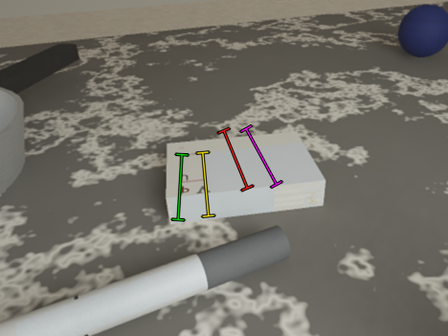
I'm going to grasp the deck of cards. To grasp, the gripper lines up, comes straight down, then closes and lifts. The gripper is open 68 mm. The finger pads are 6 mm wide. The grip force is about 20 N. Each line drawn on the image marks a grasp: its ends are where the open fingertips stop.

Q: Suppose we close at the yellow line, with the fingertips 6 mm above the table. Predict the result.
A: It's held firmly, and lifts cleanly.
